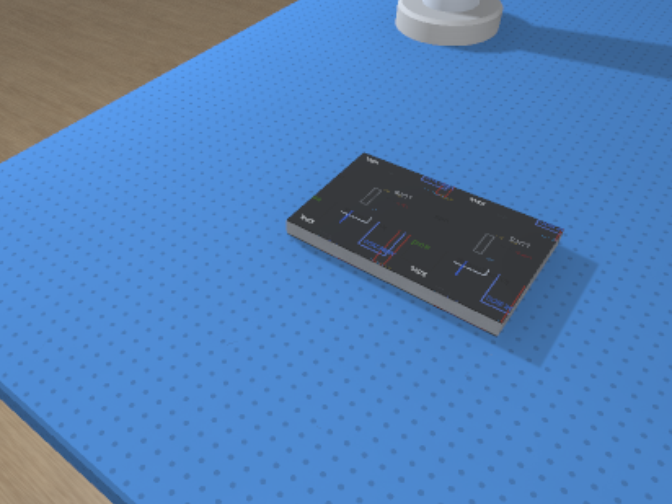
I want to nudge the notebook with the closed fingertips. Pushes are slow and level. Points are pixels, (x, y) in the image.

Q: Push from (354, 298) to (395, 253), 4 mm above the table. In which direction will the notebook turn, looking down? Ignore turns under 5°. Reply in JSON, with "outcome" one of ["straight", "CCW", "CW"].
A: {"outcome": "straight"}
